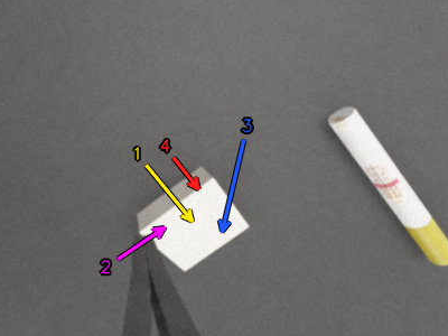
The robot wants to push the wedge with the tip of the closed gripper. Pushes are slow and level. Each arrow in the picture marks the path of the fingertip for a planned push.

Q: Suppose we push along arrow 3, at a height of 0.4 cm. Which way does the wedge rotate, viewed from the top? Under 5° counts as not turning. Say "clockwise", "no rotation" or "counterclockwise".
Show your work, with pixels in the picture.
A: The push goes from (243, 140) to (222, 230).
In the picture, it goes mostly down.
The center of mass is at (189, 217).
The push's line passes right of the center of mass.
Pushing down, right of the center of mass, turns it clockwise.
Answer: clockwise
